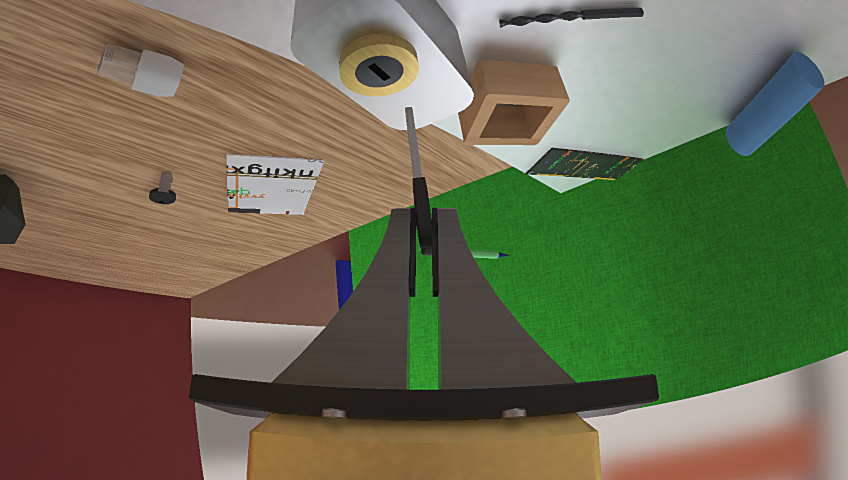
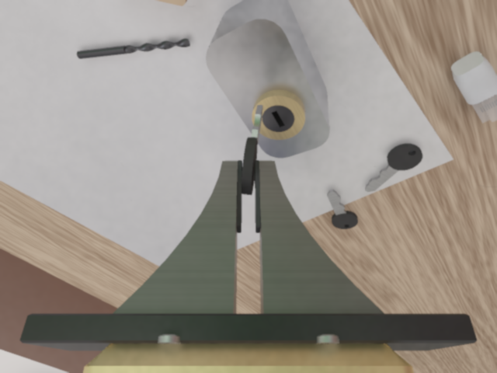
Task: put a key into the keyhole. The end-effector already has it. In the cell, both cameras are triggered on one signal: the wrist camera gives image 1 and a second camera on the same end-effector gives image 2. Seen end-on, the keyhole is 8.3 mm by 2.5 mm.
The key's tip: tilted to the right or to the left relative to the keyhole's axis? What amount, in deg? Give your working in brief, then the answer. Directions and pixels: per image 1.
Tip at (408, 109)
30 mm back along its center line: (420, 201)
If it were straight, that would be at (420, 201)
The difference has a component of 0.0 px to the left
At about 3.79 px/mm, that's 0.0 / 3.79 = 0.0 mm
Its back end leans asin(0.0 / 30) = 0° that way
Answer: 0°
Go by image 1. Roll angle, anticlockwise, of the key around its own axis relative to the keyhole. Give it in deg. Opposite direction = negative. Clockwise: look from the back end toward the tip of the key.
-31
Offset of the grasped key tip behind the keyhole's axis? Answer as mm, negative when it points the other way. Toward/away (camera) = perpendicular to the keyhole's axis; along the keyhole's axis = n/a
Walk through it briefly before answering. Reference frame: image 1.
Image 1: tip at (408, 109), keyhole at (379, 72)
Image 2: tip at (260, 107), keyhole at (278, 119)
Let g be the gap along the axis, d the offset away from image 1's camera, and s the offset to the right in image 1
s ≈ 7.1 mm
In image 1 it looks 11.9 mm out along the axis: 0.75 g + 0.67 d - 0.03 s = 11.9
In image 2 it looks -3.8 mm out along the axis: 0.59 g - 0.81 d + 0.03 s = -3.8
Solving: g = 7.1 mm, d = 10.1 mm
Answer: +10.1
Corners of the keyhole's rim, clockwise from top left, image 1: (367, 66), (374, 62), (391, 77), (384, 81)
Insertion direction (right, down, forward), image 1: [-0.12, -0.94, 0.30]
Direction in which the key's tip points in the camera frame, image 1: [-0.12, -0.94, 0.30]
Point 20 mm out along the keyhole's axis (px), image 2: (274, 150)
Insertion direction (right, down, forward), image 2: [0.12, -0.73, 0.67]
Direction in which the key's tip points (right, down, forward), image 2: [0.12, -0.73, 0.67]
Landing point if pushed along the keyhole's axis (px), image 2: (262, 97)
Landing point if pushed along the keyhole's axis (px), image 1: (405, 90)
